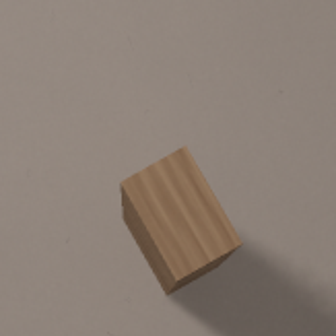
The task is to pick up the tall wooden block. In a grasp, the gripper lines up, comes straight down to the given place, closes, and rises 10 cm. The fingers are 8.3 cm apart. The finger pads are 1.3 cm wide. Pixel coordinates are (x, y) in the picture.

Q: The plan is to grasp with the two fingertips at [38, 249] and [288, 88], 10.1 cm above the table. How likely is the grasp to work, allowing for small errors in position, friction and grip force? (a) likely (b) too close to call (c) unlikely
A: c
